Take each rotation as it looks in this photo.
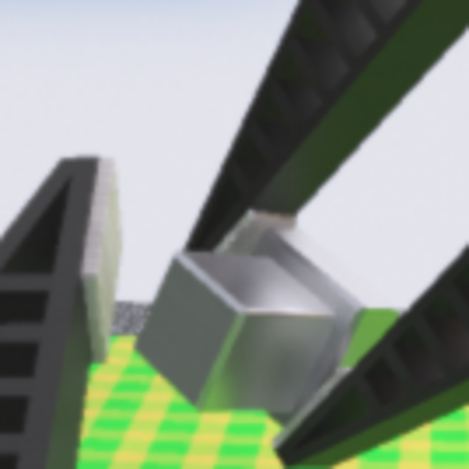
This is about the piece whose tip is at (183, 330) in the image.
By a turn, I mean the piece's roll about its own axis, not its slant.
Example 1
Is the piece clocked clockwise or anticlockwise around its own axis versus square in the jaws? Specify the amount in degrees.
Anticlockwise, 19°
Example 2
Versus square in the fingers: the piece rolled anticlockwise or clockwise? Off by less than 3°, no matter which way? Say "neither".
Anticlockwise
